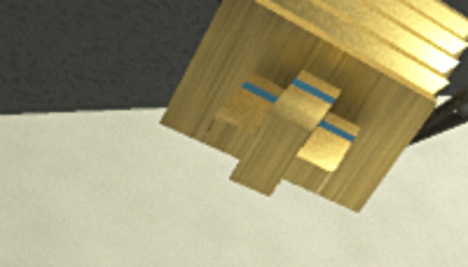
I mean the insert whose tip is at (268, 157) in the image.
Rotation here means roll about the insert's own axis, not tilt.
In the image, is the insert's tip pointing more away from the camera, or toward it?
Toward

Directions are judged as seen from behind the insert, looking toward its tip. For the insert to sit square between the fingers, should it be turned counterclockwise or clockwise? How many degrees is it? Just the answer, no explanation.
Counterclockwise, 15 deg
